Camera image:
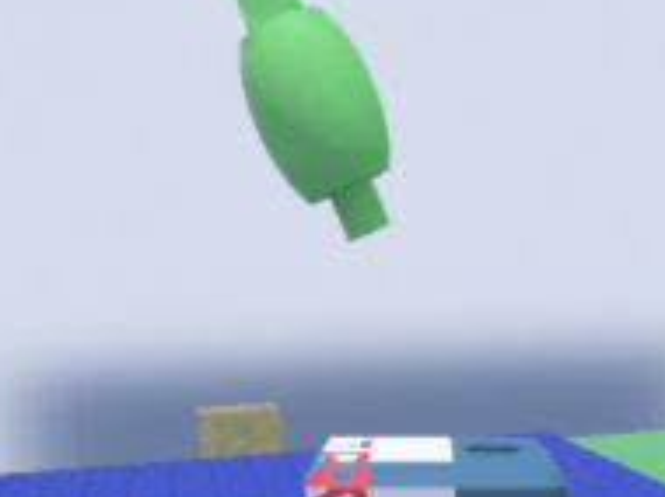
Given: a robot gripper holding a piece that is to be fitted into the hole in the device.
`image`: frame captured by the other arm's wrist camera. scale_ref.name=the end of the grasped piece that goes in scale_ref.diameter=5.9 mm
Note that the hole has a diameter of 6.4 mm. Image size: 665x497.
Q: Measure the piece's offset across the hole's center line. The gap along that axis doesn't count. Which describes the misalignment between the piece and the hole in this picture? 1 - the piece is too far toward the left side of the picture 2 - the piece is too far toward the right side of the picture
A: 1
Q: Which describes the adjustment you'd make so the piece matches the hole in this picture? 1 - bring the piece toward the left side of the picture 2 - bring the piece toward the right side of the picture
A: 2
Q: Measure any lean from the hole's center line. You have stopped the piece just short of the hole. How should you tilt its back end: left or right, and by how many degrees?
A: Right, 23.3°
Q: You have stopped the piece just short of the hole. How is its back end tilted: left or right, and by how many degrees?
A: Left, 23.3°
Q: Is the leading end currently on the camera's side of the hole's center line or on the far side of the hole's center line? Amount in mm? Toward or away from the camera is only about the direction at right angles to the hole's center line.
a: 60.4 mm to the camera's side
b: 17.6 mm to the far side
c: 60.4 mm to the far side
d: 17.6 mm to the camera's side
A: b
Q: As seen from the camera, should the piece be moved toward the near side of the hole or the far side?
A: near
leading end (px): (370, 233)
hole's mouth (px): (492, 448)
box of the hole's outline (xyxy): [464, 443, 520, 453]
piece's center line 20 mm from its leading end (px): (304, 83)
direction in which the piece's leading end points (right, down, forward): [0.40, 0.90, 0.17]
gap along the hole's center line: 24.5 mm
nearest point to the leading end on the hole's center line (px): (494, 231)
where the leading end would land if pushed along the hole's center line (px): (371, 423)
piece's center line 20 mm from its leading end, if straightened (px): (368, 69)
